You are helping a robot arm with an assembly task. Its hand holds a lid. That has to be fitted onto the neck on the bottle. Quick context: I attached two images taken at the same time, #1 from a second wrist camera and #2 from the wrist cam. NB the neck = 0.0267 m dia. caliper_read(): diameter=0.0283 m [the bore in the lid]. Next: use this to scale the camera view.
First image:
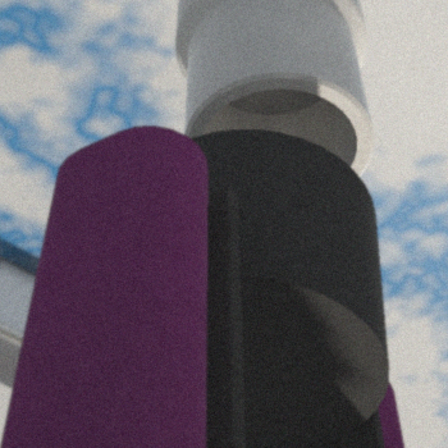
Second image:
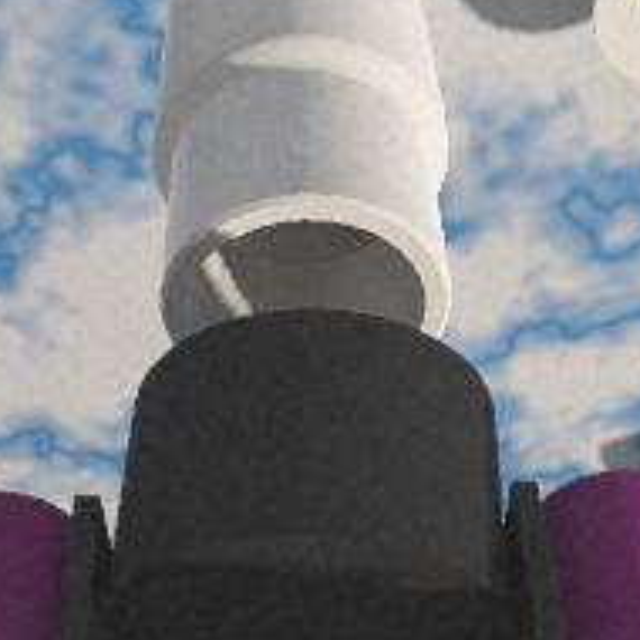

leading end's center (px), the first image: (253, 218)
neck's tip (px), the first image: (279, 148)
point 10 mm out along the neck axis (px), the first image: (283, 204)
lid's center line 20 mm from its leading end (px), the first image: (243, 358)
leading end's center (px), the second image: (314, 426)
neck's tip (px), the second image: (306, 311)
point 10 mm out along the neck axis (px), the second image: (309, 391)
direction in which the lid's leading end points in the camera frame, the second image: [0.04, -0.59, 0.81]
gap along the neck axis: 10.0 mm
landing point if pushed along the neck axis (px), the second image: (310, 345)
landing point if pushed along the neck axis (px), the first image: (251, 161)
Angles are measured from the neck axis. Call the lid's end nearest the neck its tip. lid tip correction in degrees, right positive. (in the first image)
-4.8
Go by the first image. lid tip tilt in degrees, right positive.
4.8
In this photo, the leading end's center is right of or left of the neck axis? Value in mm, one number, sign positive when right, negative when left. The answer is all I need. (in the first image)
-3.9
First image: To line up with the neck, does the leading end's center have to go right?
yes
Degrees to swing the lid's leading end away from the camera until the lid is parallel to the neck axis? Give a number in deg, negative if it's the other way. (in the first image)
-1.2
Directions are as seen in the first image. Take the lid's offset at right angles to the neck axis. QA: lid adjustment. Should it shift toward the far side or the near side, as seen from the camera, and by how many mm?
Near side, 2.3 mm
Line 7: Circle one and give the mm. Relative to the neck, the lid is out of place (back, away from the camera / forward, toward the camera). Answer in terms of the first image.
Back, away from the camera, 2.3 mm
